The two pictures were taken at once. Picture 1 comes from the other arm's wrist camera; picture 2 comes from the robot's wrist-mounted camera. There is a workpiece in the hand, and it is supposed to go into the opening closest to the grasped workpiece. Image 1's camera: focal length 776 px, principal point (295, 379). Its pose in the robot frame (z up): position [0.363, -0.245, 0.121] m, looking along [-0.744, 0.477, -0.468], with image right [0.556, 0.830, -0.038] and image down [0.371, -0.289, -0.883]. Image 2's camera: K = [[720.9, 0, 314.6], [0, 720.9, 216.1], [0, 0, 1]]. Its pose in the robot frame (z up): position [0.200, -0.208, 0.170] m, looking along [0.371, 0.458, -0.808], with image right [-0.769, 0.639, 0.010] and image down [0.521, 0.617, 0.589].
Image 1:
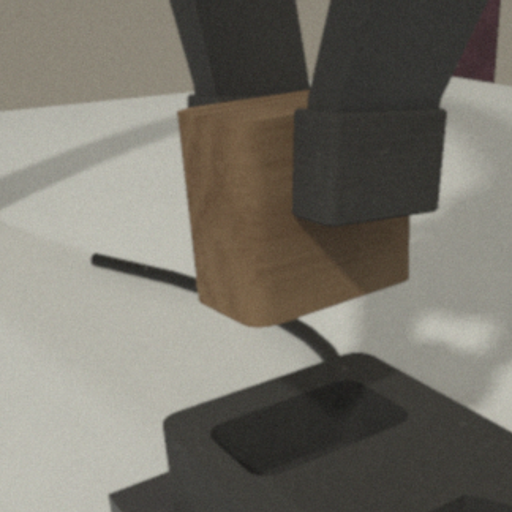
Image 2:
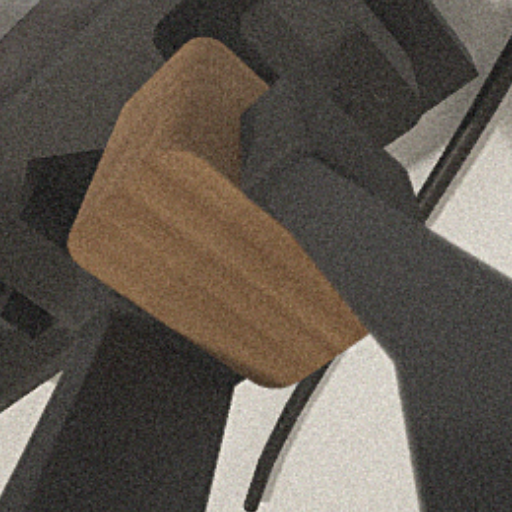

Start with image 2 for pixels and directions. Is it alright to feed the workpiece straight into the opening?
Not yet. Twist the workpiece 3° clockwise, as seen from its back end. Then push it straight in.
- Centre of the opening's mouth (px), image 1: (310, 423)
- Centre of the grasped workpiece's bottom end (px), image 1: (305, 287)
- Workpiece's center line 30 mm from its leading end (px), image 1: (297, 125)
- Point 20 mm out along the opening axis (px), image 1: (307, 337)
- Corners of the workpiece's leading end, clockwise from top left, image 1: (189, 297), (344, 252), (418, 277), (256, 331)
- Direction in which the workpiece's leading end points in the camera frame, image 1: [0.05, 0.89, 0.45]
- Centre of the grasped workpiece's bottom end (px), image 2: (244, 151)
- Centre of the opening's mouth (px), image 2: (255, 72)
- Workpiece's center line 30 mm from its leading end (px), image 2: (233, 265)
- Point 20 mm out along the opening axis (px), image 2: (248, 120)
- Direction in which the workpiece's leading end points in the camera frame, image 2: [-0.03, -0.58, 0.82]
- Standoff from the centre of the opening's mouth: 30.5 mm
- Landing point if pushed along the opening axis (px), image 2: (255, 72)
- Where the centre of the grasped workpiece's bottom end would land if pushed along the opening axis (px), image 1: (310, 423)
